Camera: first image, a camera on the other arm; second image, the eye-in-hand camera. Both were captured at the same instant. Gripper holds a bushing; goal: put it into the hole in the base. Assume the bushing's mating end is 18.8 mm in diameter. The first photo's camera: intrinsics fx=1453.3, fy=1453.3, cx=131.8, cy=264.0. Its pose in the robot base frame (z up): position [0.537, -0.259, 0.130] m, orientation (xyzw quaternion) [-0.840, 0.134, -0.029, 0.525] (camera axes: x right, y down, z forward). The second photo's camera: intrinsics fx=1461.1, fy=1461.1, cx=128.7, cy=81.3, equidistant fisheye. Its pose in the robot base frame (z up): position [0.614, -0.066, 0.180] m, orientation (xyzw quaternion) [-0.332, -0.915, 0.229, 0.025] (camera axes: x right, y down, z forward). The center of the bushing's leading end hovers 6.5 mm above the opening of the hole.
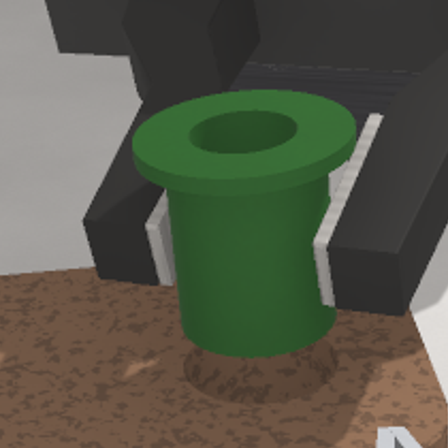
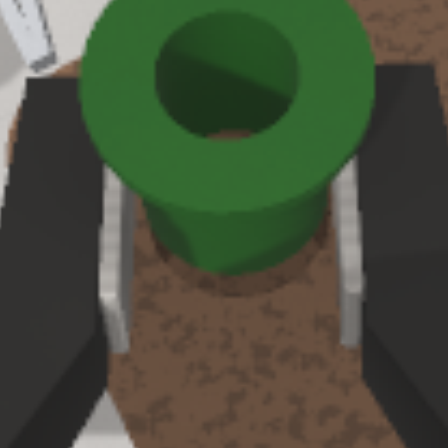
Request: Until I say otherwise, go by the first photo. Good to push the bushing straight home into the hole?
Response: Yes. It's lined up and straight, so slide it straight in.
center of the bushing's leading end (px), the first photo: (258, 316)
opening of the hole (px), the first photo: (260, 362)
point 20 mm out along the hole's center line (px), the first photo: (251, 215)
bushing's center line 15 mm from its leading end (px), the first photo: (249, 205)
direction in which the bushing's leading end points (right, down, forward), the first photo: [0.11, 0.88, 0.46]
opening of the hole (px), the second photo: (238, 210)
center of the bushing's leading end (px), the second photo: (234, 186)
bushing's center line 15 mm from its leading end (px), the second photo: (230, 121)
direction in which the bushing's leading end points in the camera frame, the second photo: [0.09, 0.46, 0.88]
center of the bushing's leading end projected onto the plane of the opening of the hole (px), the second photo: (237, 209)
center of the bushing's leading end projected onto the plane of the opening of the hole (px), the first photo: (261, 362)
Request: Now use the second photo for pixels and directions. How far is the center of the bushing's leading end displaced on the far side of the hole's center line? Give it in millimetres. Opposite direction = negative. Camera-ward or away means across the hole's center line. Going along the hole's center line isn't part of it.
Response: +0.1
